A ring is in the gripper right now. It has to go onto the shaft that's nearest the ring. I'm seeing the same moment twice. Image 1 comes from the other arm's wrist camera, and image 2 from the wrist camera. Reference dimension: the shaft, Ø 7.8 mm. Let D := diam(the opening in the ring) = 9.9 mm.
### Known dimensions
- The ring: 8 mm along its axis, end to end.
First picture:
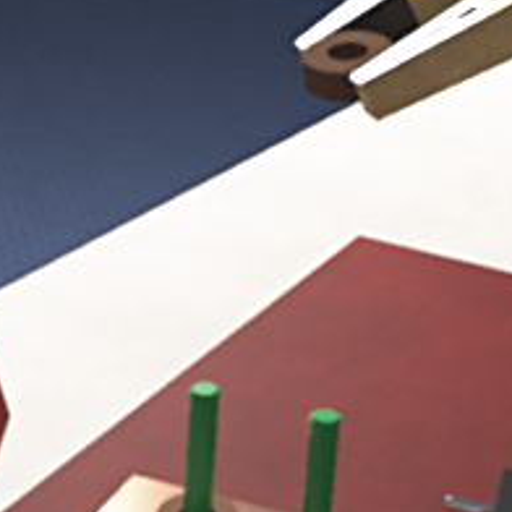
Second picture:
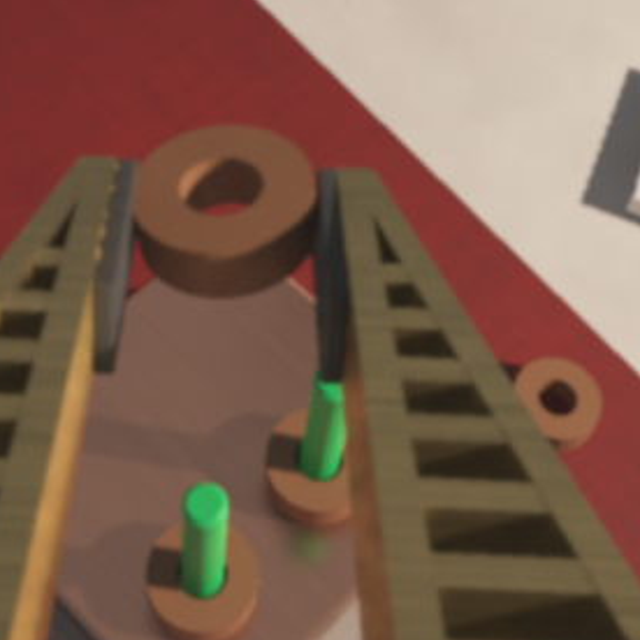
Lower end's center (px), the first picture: (350, 81)
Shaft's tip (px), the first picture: (325, 415)
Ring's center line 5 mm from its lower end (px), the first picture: (348, 62)
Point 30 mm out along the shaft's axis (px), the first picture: (335, 306)
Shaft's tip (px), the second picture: (204, 503)
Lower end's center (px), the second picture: (227, 233)
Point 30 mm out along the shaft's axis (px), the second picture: (207, 431)
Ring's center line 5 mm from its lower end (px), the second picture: (223, 203)
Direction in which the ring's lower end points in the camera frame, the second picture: [0.09, 0.77, 0.63]
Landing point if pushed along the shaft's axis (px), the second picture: (214, 498)
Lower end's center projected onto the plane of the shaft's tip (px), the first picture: (319, 413)

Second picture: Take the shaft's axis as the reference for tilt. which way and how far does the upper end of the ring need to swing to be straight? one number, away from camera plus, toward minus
-13°

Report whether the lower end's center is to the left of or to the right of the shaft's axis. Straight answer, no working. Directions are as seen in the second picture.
Right

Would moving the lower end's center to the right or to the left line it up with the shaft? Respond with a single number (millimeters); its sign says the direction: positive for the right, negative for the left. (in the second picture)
-2

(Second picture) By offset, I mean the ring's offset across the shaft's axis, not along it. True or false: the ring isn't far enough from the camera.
False

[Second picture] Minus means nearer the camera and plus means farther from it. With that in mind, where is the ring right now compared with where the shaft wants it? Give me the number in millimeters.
+1 mm

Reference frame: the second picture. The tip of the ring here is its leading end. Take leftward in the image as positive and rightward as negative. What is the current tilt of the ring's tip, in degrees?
-7°

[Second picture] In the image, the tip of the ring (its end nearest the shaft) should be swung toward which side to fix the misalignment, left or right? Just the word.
left

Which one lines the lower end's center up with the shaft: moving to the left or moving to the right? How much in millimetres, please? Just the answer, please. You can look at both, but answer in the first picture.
2 mm right
